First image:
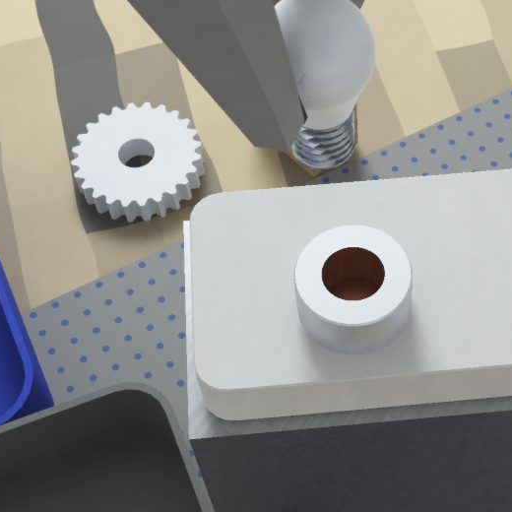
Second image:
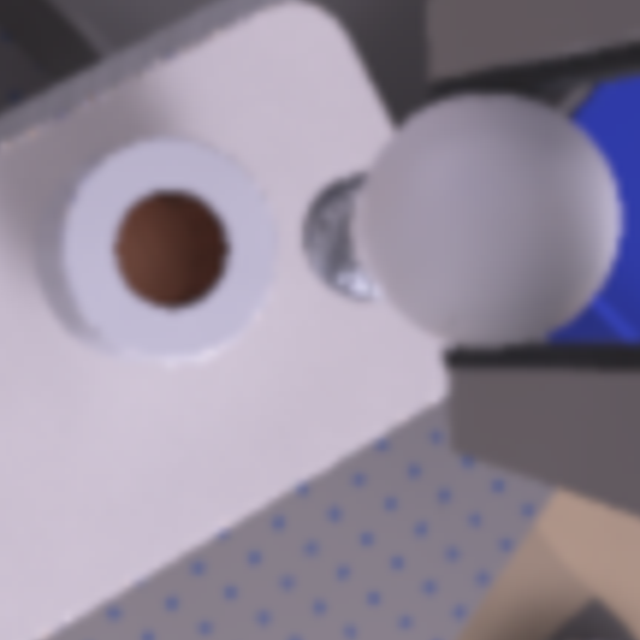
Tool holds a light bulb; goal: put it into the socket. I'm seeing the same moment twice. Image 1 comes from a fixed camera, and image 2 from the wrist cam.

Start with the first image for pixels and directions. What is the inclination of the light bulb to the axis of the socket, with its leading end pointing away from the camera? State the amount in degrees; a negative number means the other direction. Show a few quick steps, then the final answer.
Leading end at (323, 145)
30 mm back along its center line: (314, 29)
If it were straight, that would be at (314, 29)
The difference has a component of 0.0 px further from the camera
At about 4.65 px/mm, that's 0.0 / 4.65 = 0.0 mm
Its rear end leans asin(0.0 / 30) = 0° that way
Final answer: 0

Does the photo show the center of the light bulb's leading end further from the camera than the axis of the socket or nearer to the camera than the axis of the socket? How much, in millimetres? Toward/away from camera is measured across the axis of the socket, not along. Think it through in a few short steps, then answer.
The first image: leading end at (323, 145), socket at (353, 273)
The second image: leading end at (360, 236), socket at (172, 249)
Let g be the gap along the axis, d the offset away from the first image's camera, and s the offset to the right in the first image
s ≈ -4.4 mm
In the first image it looks 23.8 mm out along the axis: 0.53 g + 0.85 d + 0.01 s = 23.8
In the second image it looks 1.4 mm across the axis (down is positive): 0.95 d + 0.31 s = 1.4
Solving: g = 40.3 mm, d = 2.9 mm
Final answer: 2.9 mm further
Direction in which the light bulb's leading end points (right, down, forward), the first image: [0.00, 0.47, 0.88]
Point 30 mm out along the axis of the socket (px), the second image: (266, 235)
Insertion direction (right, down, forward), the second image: [-0.23, 0.03, 0.97]
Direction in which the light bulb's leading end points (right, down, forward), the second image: [-0.23, 0.03, 0.97]
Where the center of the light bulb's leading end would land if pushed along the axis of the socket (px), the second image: (216, 254)
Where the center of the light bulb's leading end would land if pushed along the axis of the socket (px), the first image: (331, 263)
